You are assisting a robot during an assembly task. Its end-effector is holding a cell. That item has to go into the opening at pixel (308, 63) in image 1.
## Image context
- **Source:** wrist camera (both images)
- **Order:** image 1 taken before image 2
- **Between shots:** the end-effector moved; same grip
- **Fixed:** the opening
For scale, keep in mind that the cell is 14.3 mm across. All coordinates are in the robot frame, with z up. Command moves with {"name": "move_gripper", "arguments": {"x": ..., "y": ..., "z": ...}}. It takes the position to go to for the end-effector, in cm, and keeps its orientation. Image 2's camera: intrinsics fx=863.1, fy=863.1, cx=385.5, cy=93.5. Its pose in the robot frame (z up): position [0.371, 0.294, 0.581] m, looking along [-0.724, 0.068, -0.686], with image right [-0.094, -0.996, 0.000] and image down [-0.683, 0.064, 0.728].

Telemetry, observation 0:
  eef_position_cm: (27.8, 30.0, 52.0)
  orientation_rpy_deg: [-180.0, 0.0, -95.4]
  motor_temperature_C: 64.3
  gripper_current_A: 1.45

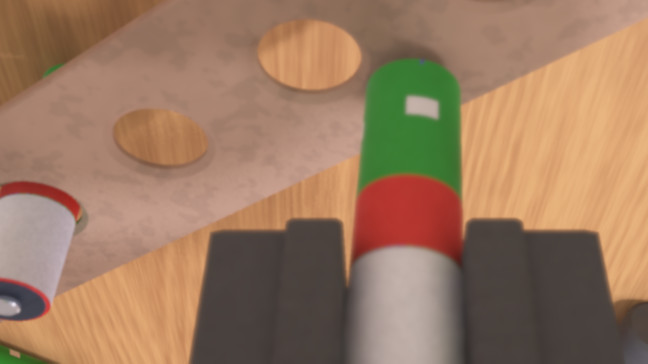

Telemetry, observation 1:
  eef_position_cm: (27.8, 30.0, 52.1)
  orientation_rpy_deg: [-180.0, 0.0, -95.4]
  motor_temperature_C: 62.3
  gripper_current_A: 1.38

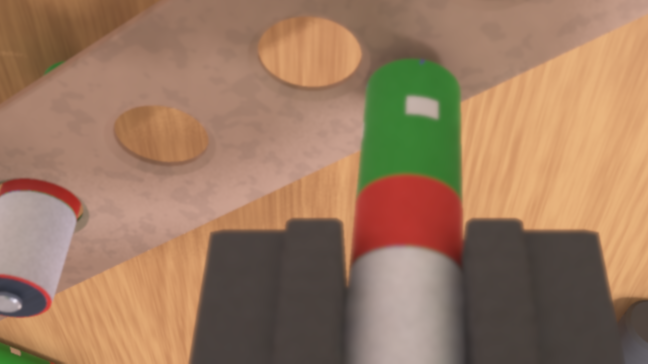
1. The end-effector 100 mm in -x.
{"name": "move_gripper", "arguments": {"x": 17.8, "y": 30.0, "z": 52.1}}
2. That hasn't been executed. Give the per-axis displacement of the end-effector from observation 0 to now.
(0.0, 0.0, 0.1)
